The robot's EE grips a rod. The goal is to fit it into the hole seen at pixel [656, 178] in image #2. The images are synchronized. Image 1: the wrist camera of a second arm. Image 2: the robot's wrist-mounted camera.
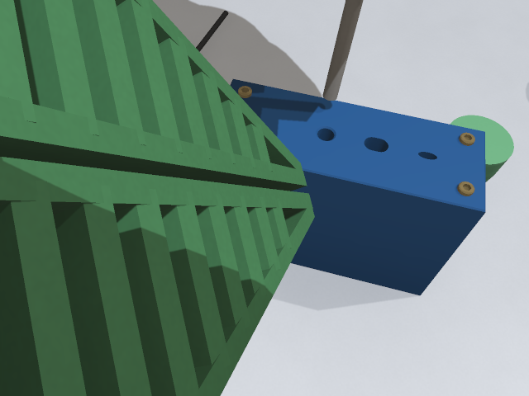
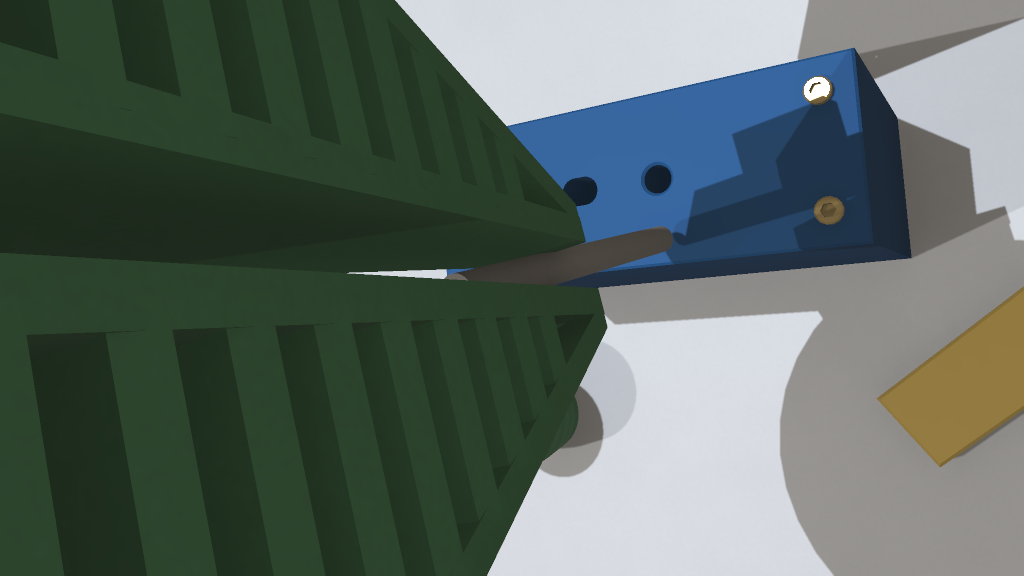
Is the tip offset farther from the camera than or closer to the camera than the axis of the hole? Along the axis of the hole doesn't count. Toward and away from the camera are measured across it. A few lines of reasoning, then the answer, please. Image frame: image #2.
Image #2: tip at (660, 239), hole at (656, 178)
Image #1: tip at (329, 96), hole at (326, 133)
Let g be the gap along the axis, d the offset away from image #2's camera, and s the offset downward in image #2
s ≈ 9.4 mm
In image #2 it looks -3.8 mm out along the axis: 0.39 g + 0.92 d - 0.08 s = -3.8
In image #1 it looks 10.7 mm out along the axis: 0.68 g - 0.28 d + 0.68 s = 10.7
Solving: g = 4.2 mm, d = -5.1 mm
Final answer: closer
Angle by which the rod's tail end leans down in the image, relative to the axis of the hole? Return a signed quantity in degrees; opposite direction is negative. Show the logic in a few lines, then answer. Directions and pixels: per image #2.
Tip at (660, 239)
30 mm back along its center line: (571, 262)
If it were straight, that would be at (574, 225)
The difference has a component of 37.1 px down in the image
At about 7.71 px/mm, that's 37.1 / 7.71 = 4.8 mm
Its tail end leans asin(4.8 / 30) = 9° that way, so its tip points up in the image
Final answer: 9
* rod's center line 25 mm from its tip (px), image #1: (350, 15)
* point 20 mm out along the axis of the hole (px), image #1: (337, 80)
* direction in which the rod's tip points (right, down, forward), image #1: [-0.11, 0.68, 0.73]
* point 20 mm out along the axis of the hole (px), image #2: (605, 161)
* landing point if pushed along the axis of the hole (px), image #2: (670, 240)
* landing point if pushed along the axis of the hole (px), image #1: (327, 107)
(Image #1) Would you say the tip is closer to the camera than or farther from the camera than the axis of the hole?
farther
